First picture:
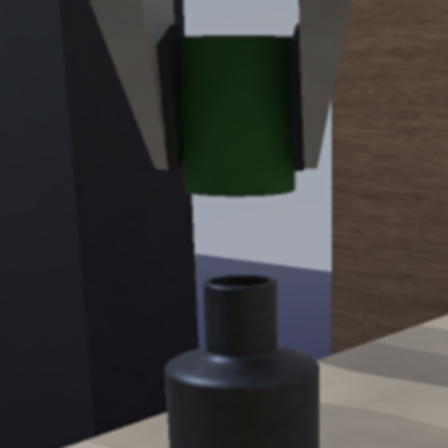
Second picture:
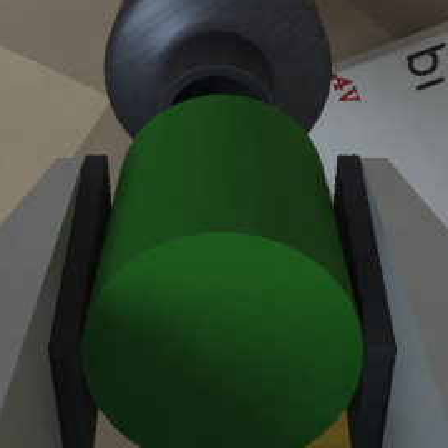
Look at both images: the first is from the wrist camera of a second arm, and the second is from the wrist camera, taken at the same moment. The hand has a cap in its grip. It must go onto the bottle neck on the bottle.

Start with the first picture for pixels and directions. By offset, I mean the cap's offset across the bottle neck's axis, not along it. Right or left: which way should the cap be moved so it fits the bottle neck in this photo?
left
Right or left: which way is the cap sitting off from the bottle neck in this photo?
right
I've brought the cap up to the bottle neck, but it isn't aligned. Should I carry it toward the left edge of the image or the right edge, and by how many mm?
The left edge, 0.6 mm
